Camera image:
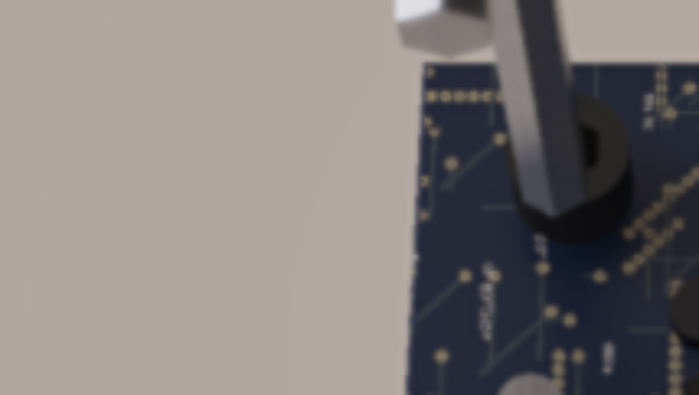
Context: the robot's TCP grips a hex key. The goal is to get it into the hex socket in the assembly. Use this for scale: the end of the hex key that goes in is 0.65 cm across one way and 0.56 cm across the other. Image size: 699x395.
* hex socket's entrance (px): x=566, y=148
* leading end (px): x=555, y=186
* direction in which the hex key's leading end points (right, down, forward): [0.00, 0.38, 0.93]
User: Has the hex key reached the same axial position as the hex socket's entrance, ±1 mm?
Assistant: no
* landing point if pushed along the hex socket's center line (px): x=558, y=204
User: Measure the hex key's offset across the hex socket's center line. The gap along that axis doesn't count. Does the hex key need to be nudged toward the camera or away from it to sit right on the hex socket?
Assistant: Away from it
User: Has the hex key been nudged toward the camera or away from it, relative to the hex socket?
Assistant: Toward it
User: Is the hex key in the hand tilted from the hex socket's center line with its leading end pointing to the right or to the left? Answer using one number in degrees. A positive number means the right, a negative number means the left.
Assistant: 0
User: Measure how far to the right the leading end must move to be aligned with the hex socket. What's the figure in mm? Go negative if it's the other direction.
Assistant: 1.6
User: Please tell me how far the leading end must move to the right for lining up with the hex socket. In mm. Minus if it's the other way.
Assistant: 1.6
